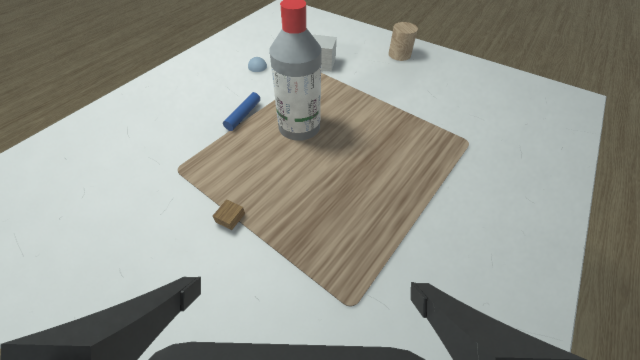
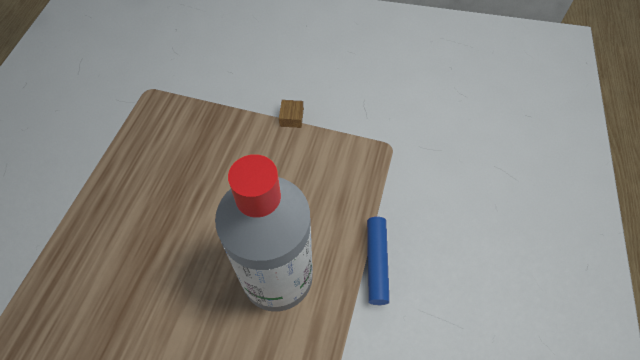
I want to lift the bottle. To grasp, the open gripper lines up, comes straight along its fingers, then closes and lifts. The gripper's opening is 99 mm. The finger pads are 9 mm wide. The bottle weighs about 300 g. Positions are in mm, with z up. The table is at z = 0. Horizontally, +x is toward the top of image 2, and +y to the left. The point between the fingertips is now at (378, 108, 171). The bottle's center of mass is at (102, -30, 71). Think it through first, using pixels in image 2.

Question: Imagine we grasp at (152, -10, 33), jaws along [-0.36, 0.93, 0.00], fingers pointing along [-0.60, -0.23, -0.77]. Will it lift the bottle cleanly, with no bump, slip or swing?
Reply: Open fingertips: (199, 227) and (306, 191)
Their height above the table: 33 mm
Way in: clear.
Between the pads: nothing. They close 25 mm to the side of it.
Answer: No.
